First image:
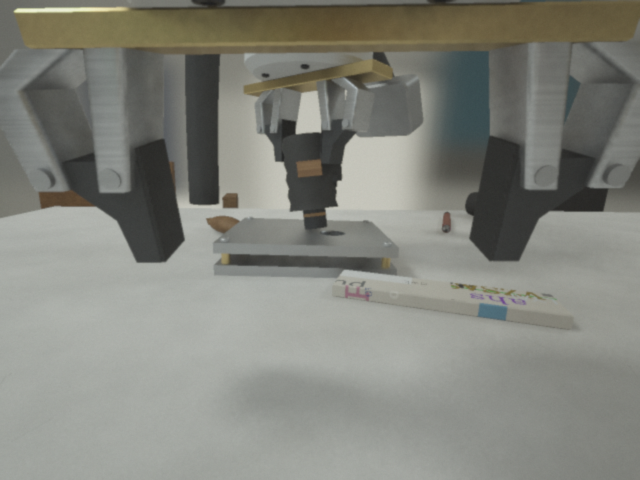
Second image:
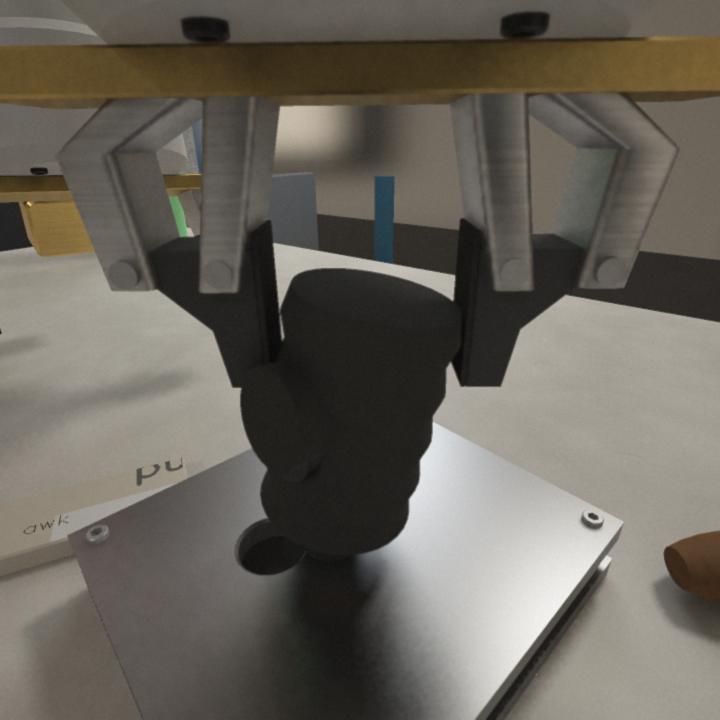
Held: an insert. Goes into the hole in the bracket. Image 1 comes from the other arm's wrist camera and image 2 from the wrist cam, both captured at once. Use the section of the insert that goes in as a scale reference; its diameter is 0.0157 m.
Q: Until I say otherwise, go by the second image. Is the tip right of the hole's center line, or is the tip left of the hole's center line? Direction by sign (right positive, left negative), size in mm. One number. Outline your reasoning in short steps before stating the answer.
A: Tip at (327, 534), hole at (272, 543)
Gap along the axis ≈ 1.5 mm
Pushed straight in, it lands at (328, 539)
Its miss has a component of 56.3 px right
Scale that way ≈ 4.28 px/mm
Offset = 56.3 / 4.28 = 13.2 mm
=> 13.2
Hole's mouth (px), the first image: (332, 233)
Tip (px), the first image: (316, 228)
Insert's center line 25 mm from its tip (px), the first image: (312, 191)
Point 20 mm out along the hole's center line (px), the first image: (333, 202)
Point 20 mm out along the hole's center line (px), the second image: (263, 477)
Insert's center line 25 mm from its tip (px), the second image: (345, 449)
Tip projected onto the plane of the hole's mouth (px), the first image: (316, 230)
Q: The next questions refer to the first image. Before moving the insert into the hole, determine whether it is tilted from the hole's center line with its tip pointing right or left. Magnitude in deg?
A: 8° right
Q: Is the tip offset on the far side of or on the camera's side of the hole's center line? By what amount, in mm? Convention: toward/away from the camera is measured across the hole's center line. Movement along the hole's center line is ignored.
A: 7.4 mm to the far side
